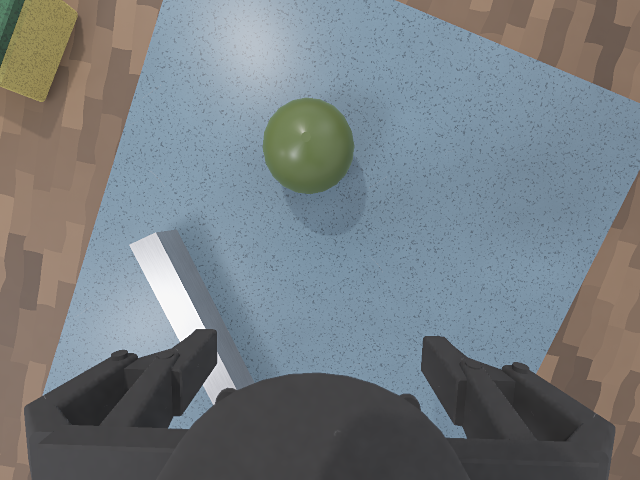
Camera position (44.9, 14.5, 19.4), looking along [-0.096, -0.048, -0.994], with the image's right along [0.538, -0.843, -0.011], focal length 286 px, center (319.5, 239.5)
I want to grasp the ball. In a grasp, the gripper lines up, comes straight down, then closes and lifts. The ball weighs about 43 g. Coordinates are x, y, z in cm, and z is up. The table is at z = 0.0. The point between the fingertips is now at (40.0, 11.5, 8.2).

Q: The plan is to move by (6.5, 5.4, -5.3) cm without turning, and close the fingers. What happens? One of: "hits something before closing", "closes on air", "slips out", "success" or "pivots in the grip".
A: success
